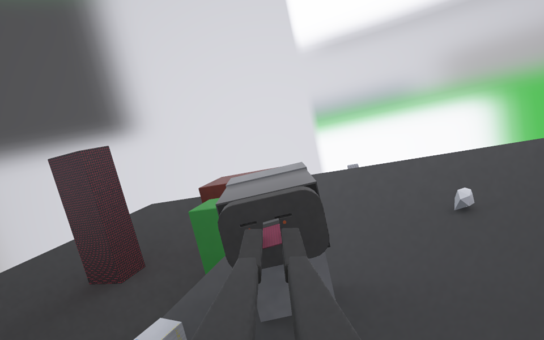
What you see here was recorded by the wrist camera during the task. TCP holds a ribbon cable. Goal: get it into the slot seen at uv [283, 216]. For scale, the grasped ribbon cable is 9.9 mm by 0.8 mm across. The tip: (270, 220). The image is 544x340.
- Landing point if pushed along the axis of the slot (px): (270, 218)
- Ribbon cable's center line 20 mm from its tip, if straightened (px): (271, 232)
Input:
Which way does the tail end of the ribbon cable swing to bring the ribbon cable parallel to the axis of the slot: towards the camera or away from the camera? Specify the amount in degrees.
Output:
1° towards
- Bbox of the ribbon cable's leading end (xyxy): [262, 218, 278, 223]
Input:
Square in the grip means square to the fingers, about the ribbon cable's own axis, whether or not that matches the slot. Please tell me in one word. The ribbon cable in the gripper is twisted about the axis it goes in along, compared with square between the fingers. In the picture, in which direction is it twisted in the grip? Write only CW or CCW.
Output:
CCW
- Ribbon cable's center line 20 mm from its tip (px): (271, 232)
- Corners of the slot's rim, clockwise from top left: (274, 217), (291, 213), (291, 215), (275, 219)
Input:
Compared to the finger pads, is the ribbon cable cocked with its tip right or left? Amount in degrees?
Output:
1° left
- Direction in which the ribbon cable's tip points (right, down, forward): [-0.02, -0.15, 0.99]
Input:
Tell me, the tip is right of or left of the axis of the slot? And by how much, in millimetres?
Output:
8 mm left
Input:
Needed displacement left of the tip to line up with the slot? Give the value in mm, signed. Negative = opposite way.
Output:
-8
